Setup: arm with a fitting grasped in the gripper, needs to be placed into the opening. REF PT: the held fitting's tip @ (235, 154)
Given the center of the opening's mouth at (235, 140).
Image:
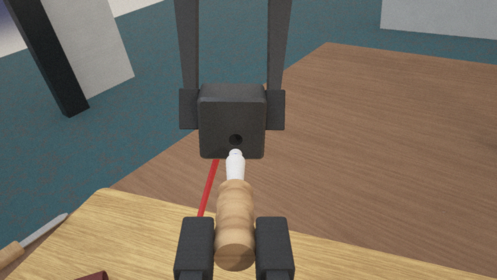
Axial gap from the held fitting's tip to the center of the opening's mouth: 11.1 mm
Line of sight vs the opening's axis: 31°
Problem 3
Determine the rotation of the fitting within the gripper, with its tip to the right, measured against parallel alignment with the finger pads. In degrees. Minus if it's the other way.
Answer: 0
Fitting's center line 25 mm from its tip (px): (235, 193)
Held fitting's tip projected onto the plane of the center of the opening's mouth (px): (235, 140)
